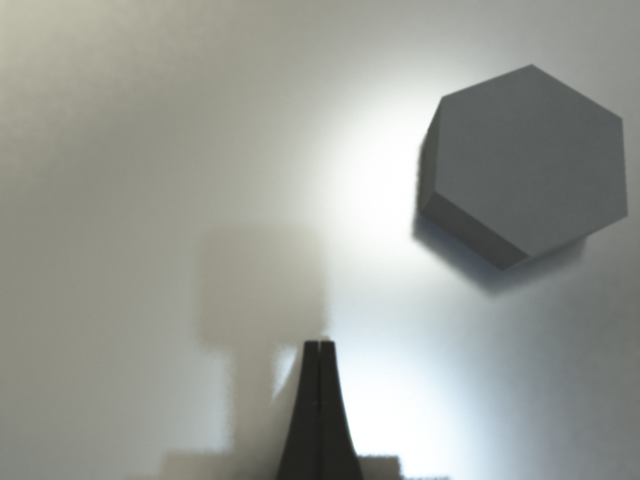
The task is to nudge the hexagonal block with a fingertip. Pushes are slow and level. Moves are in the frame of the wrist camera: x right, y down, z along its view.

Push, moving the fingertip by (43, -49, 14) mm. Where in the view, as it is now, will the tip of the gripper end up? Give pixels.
(454, 180)

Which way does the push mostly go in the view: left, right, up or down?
up

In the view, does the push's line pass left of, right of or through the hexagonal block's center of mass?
Left of it

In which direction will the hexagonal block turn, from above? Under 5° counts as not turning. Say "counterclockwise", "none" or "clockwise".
clockwise
